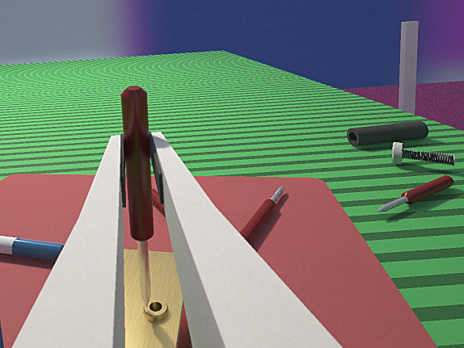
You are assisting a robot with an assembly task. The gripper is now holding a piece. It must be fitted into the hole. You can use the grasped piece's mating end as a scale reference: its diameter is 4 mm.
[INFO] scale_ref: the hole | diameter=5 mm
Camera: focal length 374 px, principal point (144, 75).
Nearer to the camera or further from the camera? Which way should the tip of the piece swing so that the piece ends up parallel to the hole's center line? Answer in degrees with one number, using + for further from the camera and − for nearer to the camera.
-7

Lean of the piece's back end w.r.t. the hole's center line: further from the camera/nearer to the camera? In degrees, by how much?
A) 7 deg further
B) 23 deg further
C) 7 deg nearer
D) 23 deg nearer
C

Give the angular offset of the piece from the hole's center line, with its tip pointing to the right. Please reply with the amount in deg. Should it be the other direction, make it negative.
-1

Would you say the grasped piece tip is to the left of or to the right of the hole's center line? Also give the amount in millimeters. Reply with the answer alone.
left, 3.5 mm

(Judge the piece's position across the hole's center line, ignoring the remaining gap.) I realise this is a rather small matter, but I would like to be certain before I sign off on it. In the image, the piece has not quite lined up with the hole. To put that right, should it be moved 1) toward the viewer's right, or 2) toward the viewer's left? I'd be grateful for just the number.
1

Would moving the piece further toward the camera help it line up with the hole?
No
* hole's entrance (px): (155, 306)
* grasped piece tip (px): (146, 306)
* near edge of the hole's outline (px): (156, 311)
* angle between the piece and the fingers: 83 deg
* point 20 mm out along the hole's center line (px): (152, 258)
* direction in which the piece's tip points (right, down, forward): [0.05, 0.96, 0.27]
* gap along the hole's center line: 1.2 mm
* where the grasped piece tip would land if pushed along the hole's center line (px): (146, 309)
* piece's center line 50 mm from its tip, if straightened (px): (137, 182)
